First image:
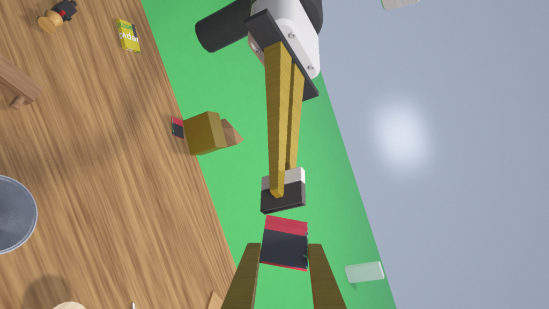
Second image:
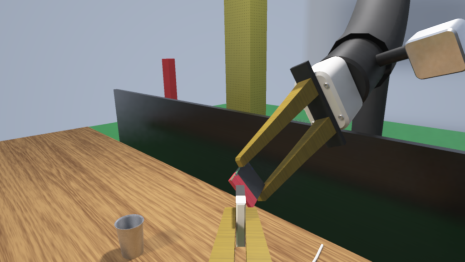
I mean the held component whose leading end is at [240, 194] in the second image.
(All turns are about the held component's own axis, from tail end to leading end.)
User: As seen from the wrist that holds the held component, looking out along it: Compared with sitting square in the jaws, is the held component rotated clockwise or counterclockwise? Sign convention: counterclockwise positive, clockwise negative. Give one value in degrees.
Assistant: -10
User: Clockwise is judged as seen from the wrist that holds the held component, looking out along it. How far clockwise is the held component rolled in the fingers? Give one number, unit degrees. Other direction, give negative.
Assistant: 10
